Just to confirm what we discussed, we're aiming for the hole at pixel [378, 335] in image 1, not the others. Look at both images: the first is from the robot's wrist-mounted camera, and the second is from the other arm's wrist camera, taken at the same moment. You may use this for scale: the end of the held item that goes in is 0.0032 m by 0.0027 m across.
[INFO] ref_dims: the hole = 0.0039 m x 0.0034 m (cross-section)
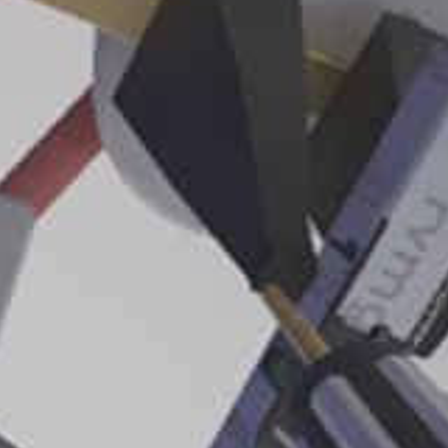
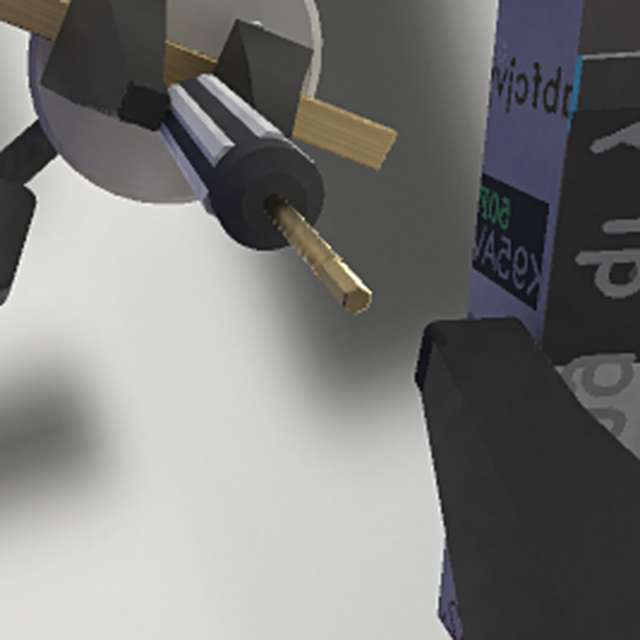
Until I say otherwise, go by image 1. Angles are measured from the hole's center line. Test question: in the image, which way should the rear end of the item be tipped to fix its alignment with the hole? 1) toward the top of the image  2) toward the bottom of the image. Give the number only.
1
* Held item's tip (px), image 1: [271, 294]
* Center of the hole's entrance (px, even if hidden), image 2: [554, 297]
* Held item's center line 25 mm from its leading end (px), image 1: [315, 353]
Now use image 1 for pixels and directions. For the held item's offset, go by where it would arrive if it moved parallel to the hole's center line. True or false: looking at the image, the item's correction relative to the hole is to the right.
True
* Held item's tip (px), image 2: [357, 300]
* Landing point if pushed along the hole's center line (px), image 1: [267, 289]
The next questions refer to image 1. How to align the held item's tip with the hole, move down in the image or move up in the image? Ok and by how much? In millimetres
6 mm down
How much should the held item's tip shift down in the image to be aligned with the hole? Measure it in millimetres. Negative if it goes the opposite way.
6
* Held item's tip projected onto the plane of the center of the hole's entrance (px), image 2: [365, 308]
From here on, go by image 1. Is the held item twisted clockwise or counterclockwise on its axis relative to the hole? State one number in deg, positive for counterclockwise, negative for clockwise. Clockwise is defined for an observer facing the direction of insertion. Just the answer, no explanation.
6
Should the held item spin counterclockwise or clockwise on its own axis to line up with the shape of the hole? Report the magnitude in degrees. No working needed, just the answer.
6° clockwise
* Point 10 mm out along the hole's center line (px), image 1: [400, 356]
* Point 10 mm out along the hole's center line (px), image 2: [510, 269]
